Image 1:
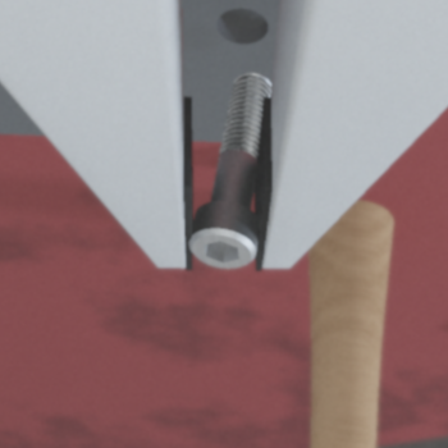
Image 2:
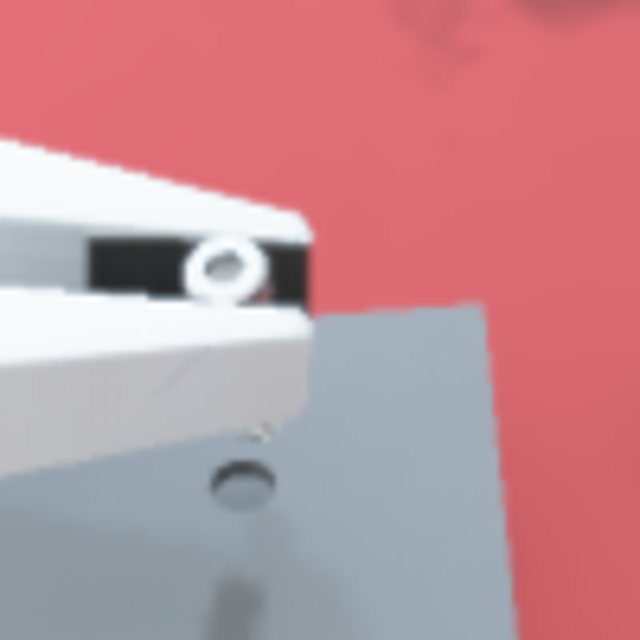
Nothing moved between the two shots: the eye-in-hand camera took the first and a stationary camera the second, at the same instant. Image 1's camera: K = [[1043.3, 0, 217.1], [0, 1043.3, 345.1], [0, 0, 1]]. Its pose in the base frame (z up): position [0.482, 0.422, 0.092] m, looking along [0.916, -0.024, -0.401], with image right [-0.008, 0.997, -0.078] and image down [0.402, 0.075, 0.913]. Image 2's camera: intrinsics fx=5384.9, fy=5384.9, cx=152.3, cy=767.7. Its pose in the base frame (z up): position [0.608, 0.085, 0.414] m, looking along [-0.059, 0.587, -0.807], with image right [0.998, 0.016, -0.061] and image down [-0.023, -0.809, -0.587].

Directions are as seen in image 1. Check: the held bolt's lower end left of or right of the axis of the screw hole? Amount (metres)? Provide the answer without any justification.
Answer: Right, 0.002 m

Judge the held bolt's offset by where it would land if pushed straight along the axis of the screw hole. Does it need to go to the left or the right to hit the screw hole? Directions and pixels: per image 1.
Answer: left

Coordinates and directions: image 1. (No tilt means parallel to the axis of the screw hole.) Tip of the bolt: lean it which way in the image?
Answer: Left

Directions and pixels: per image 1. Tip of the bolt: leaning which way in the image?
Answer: Right

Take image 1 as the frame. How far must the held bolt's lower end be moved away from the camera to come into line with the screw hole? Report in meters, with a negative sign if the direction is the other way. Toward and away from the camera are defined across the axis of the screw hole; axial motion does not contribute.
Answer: -0.002

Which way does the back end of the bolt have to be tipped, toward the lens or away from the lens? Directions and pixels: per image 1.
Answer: Away from the lens
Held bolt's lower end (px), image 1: [253, 85]
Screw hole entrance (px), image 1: [242, 26]
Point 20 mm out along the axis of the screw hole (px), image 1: [230, 159]
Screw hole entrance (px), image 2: [242, 486]
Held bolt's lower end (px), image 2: [257, 420]
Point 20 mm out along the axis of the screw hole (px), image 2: [232, 354]
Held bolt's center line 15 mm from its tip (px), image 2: [237, 330]
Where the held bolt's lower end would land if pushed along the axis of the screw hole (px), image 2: [260, 470]
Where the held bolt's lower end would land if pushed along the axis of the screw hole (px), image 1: [256, 37]

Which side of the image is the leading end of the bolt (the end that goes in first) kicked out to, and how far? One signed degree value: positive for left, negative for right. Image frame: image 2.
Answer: -5°

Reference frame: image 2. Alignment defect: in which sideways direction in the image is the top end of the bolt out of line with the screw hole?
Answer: Left
